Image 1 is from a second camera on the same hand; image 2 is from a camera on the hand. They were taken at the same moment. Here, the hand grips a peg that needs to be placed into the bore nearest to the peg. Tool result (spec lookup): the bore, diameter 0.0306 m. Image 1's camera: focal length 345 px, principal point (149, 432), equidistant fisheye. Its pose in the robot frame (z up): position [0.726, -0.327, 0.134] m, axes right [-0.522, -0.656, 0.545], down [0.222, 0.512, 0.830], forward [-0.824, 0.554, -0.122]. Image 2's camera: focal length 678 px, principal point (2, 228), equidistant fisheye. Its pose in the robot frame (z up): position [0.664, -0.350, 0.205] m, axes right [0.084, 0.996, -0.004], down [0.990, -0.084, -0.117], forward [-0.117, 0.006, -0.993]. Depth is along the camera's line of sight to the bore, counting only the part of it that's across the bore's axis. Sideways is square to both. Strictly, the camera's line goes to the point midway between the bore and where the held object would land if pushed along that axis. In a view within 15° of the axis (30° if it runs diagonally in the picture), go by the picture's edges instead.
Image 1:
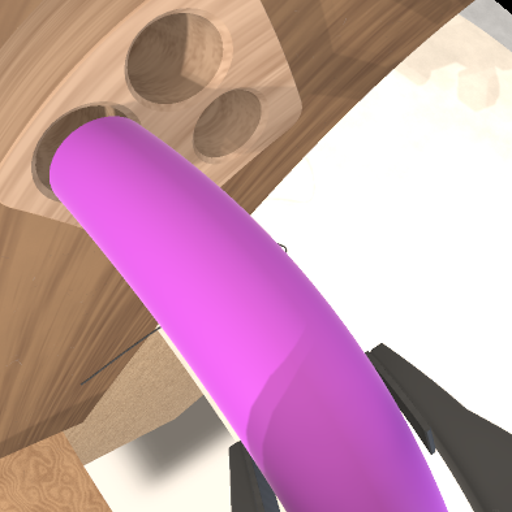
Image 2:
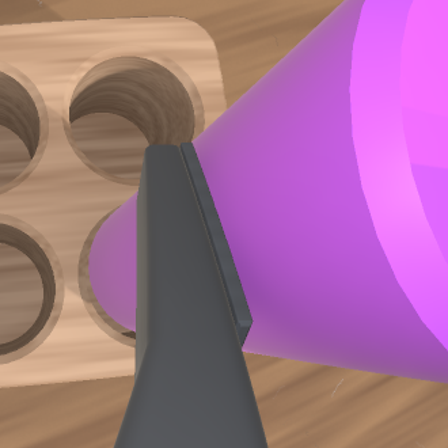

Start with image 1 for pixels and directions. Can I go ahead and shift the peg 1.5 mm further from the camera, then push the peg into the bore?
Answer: Not yet. That move goes the wrong way. Move the peg 1.5 mm nearer to the camera. Then guide it straight in.
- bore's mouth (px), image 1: (90, 155)
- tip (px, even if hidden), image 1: (97, 160)
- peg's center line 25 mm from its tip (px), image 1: (147, 207)
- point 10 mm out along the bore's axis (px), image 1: (107, 170)
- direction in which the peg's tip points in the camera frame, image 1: [-0.54, -0.83, 0.12]
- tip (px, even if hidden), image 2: (154, 266)
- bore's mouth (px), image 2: (152, 273)
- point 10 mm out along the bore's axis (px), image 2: (162, 271)
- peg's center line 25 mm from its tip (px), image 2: (183, 258)
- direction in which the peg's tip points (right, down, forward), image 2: [0.00, 0.12, 0.99]
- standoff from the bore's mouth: 2.4 mm
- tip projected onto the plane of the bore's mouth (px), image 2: (152, 267)
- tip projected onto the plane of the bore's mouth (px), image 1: (93, 156)
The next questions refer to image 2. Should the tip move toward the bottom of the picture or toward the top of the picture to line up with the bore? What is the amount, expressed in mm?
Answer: down, 1.5 mm
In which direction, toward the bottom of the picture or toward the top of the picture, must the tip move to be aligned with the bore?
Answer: down
